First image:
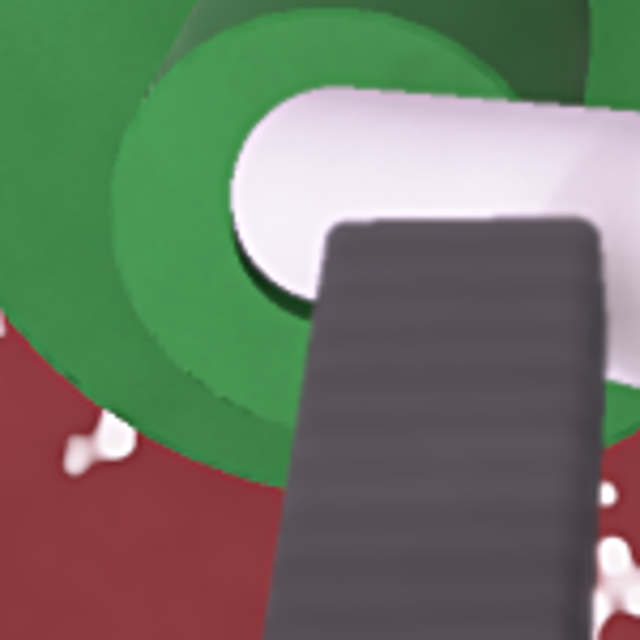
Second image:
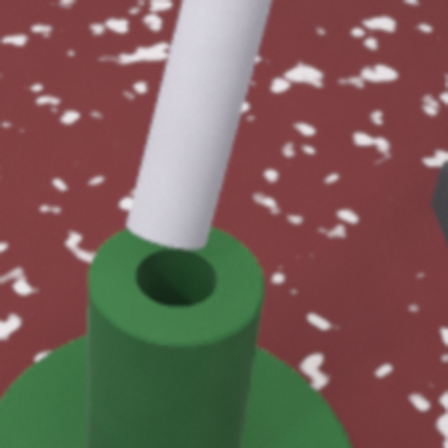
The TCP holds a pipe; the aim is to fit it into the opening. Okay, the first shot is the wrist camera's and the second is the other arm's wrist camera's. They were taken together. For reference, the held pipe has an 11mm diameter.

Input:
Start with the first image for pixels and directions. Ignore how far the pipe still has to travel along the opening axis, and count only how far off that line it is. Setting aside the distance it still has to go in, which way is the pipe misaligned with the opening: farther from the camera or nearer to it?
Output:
Nearer

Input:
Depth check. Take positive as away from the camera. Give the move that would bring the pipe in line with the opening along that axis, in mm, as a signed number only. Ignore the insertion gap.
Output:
+4

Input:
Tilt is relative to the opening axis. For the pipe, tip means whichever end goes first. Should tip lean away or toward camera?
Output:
toward

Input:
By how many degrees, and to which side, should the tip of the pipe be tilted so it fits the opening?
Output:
19° to the right

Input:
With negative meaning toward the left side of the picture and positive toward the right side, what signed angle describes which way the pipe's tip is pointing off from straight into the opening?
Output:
-19°

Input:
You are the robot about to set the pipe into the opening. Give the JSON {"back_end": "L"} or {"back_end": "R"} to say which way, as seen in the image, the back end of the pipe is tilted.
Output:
{"back_end": "R"}
